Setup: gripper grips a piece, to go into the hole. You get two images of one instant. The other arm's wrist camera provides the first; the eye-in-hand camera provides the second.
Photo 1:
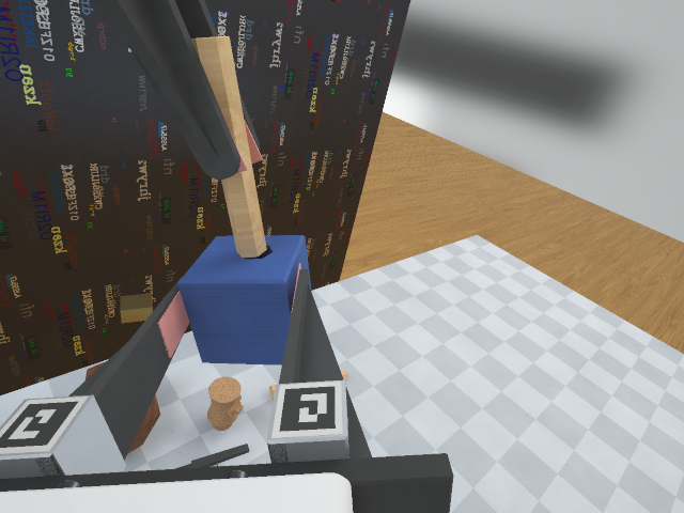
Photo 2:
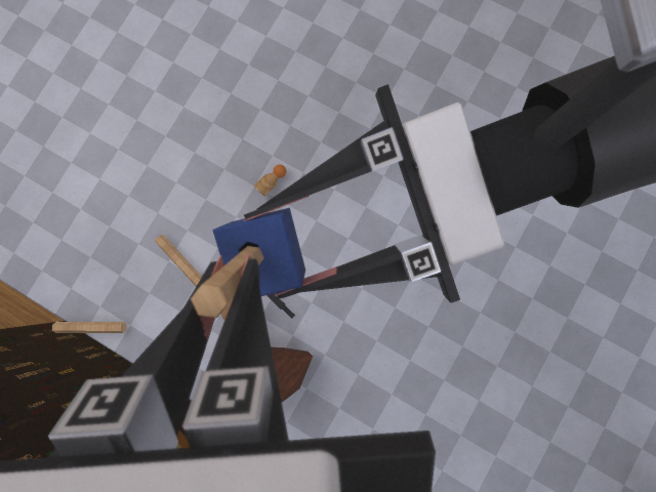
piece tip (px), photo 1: [252, 251]
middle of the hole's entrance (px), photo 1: [257, 251]
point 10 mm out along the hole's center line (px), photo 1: [253, 230]
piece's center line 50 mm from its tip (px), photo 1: [227, 127]
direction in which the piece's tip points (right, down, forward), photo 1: [0.06, 0.87, 0.49]
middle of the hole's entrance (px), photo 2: [250, 253]
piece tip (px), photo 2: [252, 256]
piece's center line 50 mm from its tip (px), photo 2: [229, 280]
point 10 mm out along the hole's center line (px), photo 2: [246, 256]
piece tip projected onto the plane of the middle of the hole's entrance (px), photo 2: [252, 256]
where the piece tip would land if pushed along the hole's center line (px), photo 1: [252, 252]
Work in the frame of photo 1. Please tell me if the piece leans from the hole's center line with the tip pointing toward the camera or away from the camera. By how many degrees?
0 degrees
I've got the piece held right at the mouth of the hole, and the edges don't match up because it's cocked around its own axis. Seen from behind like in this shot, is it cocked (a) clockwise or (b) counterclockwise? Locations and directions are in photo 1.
b
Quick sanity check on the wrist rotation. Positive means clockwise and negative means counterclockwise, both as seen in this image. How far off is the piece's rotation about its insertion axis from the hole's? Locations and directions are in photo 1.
-8°
